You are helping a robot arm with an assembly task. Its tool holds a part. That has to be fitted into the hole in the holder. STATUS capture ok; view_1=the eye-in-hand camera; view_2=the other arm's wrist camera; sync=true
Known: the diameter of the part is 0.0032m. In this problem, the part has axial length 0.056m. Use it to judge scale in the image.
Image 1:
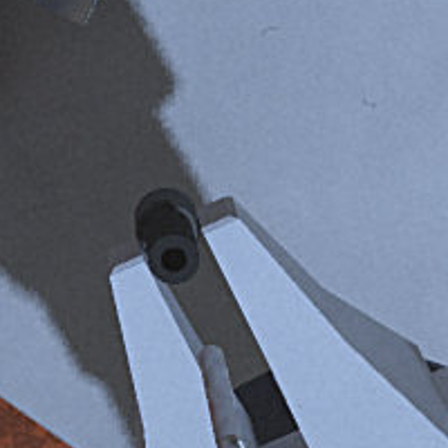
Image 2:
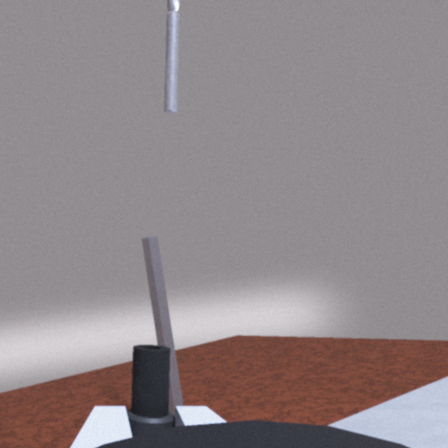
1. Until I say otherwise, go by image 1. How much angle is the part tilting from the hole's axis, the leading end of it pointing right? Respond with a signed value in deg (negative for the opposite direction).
0.0
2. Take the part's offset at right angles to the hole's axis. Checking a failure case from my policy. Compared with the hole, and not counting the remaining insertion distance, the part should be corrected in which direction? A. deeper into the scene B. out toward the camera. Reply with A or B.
A
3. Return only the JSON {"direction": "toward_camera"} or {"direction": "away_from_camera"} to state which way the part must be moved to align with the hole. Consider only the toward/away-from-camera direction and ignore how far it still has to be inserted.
{"direction": "away_from_camera"}
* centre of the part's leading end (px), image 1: (210, 355)
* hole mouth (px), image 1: (174, 259)
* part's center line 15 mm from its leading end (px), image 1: (222, 407)
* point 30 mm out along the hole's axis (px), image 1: (187, 327)
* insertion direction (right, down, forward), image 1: [-0.01, -0.18, 0.98]
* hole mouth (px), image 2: (151, 347)
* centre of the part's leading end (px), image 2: (170, 112)
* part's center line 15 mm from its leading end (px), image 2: (172, 53)
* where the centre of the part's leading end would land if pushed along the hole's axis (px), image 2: (164, 343)
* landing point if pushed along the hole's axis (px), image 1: (179, 218)
